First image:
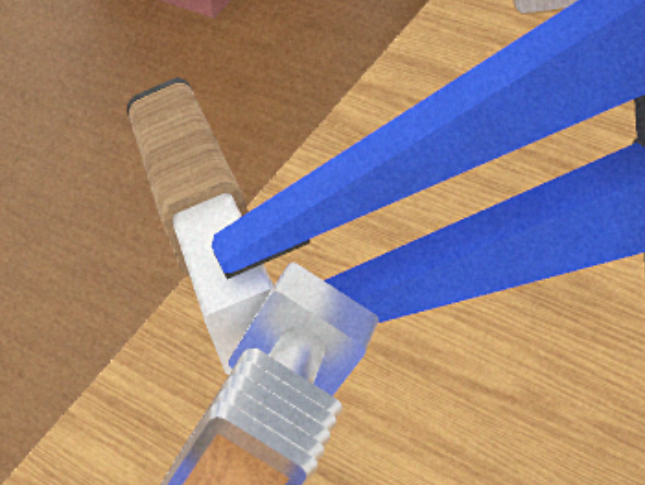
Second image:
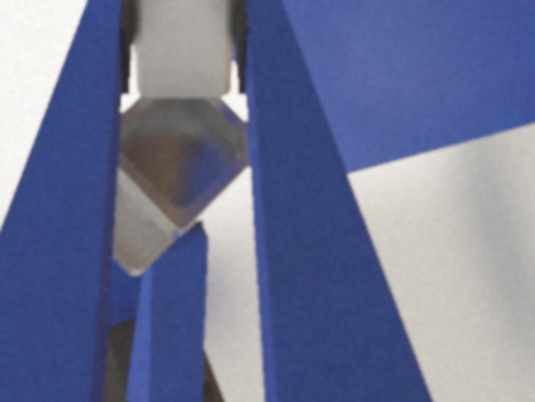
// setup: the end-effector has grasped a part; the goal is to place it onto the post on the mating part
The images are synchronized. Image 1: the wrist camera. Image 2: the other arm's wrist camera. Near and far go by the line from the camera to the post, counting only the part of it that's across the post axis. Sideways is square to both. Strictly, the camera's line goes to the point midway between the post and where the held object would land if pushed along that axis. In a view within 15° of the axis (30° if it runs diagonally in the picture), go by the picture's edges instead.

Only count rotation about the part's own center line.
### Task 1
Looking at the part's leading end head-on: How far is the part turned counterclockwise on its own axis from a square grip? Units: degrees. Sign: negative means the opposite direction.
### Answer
25

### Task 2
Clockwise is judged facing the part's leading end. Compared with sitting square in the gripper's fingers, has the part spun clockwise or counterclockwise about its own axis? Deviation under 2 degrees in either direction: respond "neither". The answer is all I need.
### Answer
Counterclockwise

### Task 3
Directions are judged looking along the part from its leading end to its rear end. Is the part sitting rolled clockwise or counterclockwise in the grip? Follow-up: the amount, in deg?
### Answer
Counterclockwise, 25 degrees
